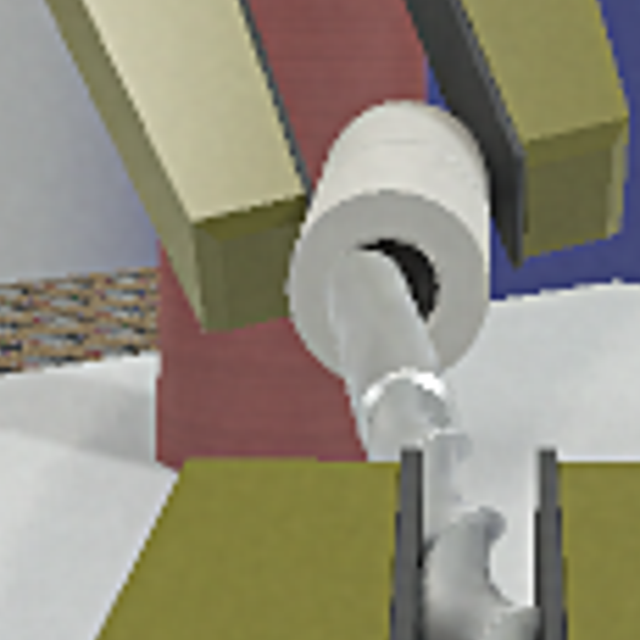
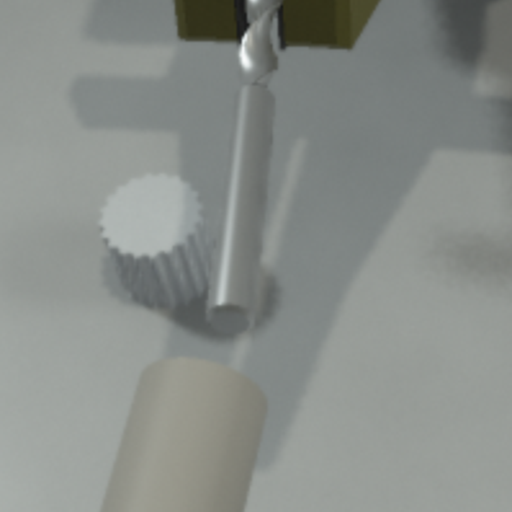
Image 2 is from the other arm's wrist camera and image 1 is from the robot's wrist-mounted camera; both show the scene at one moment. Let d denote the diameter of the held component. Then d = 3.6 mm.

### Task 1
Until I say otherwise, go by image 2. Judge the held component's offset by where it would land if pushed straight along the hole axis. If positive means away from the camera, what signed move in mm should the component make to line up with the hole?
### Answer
+1 mm
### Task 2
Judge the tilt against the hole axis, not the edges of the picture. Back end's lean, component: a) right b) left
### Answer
b
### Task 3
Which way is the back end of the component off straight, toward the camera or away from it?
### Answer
Away from the camera, by 2°.
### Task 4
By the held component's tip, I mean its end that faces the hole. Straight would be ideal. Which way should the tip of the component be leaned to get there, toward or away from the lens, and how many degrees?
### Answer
Away from the lens, 2°
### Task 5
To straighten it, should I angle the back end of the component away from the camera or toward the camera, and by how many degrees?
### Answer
Toward the camera, 2 degrees
